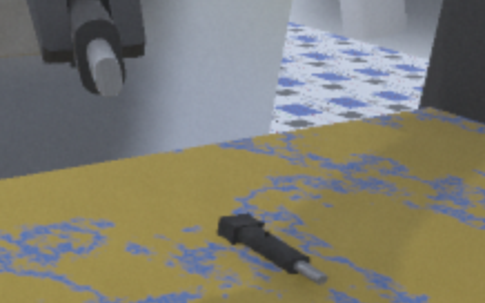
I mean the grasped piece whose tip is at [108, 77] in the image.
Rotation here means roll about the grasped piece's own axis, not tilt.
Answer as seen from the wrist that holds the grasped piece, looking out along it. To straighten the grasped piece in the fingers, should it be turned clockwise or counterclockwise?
counterclockwise

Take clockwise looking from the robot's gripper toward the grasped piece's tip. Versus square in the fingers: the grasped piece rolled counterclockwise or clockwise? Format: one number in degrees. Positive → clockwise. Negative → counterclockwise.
6
